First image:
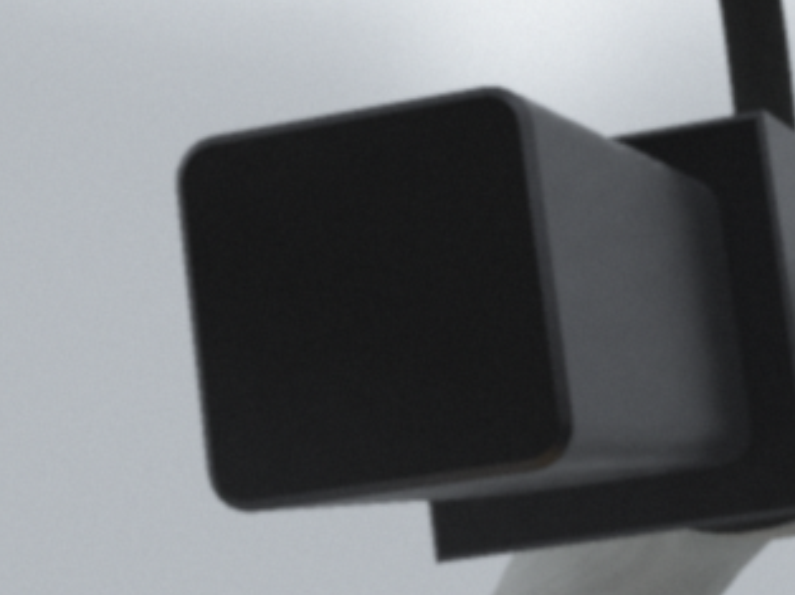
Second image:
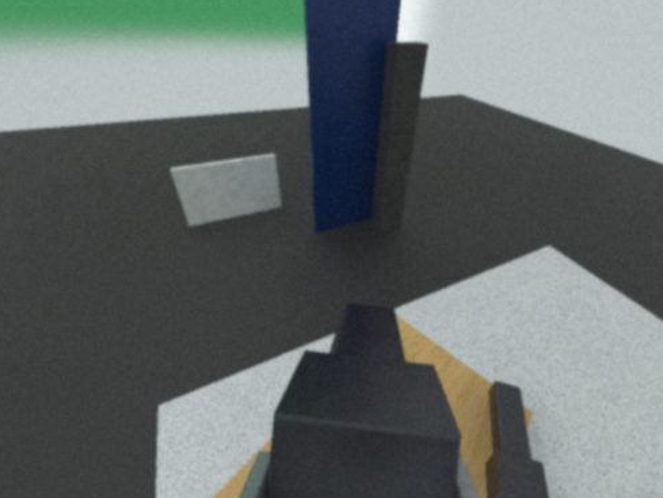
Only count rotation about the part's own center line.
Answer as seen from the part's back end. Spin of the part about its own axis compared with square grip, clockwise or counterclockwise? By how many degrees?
4.8° clockwise
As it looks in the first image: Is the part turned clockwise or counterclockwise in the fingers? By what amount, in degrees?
4.8° counterclockwise
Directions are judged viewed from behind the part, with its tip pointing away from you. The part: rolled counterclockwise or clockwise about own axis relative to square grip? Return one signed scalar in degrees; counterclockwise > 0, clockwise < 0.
-4.8
